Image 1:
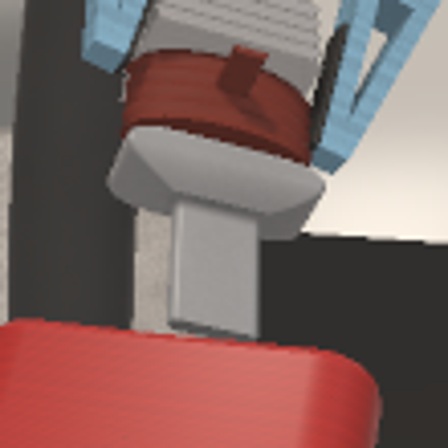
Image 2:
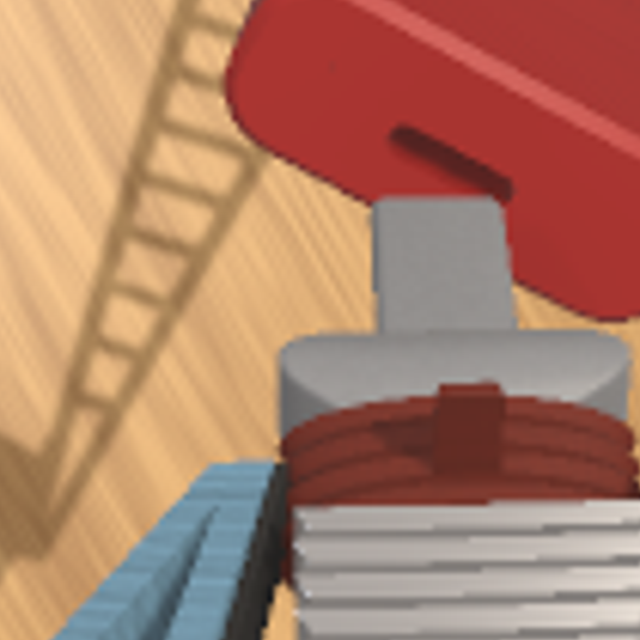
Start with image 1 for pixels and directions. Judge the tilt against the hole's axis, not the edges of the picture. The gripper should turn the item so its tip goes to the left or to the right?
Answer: So the tip goes to the left.
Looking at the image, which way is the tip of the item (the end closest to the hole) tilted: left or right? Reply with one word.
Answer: right
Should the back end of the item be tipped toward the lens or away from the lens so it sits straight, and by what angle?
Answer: Toward the lens, 10°
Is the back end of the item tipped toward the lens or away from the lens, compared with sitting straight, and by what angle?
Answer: Away from the lens, 10°
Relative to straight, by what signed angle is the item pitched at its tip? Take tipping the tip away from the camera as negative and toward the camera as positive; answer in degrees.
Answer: +10°
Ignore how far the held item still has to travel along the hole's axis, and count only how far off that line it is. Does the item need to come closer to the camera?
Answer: Yes.
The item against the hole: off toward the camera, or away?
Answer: away
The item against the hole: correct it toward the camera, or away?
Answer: toward the camera
